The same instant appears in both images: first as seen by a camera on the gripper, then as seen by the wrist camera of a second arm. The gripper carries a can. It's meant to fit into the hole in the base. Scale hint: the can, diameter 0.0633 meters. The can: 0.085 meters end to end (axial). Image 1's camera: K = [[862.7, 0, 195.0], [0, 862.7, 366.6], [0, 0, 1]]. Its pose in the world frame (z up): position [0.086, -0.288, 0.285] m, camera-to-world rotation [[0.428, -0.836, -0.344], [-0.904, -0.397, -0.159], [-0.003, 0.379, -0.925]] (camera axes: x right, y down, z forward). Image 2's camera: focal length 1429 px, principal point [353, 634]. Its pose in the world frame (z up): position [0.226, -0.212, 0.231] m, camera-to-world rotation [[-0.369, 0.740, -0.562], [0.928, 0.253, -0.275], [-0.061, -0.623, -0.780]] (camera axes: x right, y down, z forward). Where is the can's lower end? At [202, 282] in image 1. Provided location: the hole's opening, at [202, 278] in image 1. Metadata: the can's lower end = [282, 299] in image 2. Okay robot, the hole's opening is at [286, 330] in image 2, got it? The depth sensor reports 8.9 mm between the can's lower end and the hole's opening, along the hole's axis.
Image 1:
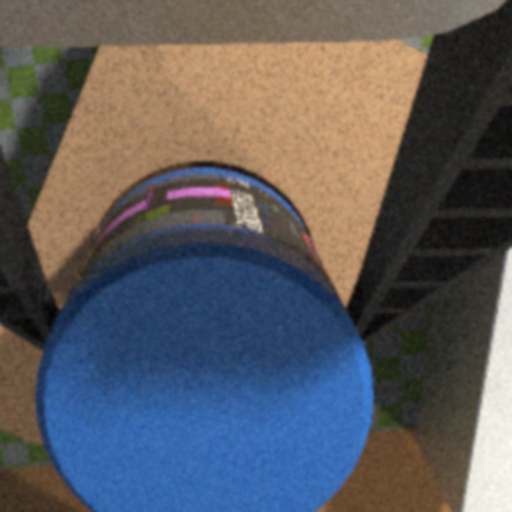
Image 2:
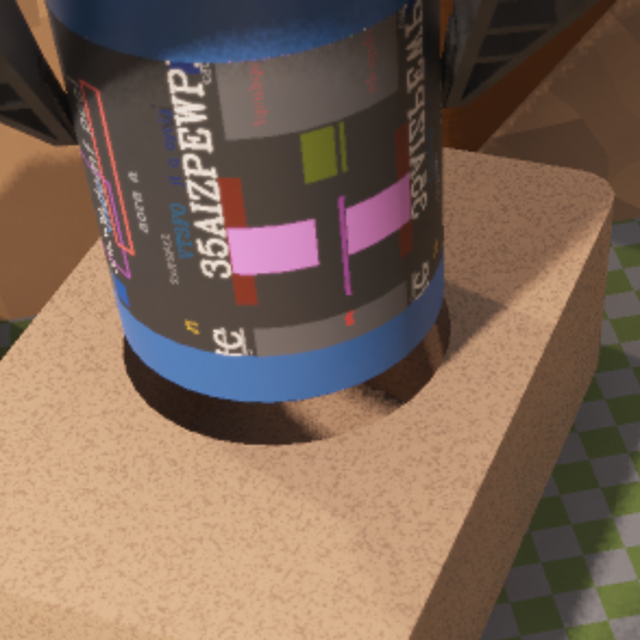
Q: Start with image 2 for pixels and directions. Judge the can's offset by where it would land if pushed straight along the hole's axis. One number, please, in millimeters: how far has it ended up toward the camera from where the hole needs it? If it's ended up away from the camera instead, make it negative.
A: +1.4 mm

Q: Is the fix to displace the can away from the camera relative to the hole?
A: Yes
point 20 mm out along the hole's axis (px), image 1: [202, 299]
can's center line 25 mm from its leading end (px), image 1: [202, 310]
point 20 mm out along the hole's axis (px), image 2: [275, 248]
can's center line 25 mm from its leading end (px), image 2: [268, 189]
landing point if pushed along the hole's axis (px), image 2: [286, 335]
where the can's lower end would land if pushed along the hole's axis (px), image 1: [202, 273]

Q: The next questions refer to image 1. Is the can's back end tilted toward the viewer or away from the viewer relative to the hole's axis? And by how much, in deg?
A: 0°
